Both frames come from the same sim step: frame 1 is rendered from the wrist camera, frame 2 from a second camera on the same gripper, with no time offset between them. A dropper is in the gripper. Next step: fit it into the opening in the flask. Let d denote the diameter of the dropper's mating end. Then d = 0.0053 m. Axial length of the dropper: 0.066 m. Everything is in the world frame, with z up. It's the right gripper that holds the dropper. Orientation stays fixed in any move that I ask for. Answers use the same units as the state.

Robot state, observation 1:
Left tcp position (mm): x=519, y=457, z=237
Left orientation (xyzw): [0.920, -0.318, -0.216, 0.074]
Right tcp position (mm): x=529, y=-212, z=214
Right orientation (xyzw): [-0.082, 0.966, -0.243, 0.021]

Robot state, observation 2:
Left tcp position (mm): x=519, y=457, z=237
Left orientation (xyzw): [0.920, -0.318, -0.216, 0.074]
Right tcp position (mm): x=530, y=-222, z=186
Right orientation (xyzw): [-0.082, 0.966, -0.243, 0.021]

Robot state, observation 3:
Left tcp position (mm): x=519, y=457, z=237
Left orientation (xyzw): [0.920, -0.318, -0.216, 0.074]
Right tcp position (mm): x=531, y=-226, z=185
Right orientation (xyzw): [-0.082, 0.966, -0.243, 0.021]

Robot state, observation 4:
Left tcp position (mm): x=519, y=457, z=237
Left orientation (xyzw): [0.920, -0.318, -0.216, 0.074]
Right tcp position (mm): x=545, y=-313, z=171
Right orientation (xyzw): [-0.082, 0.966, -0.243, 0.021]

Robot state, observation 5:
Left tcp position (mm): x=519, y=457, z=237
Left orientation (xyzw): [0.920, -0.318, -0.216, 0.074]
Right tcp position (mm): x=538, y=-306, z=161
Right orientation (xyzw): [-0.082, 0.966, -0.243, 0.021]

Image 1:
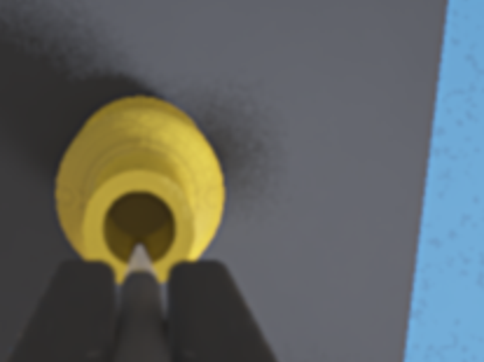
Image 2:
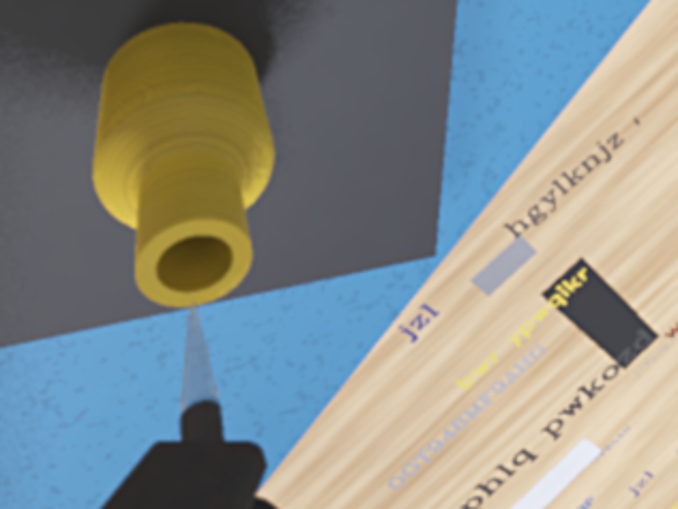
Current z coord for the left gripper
237
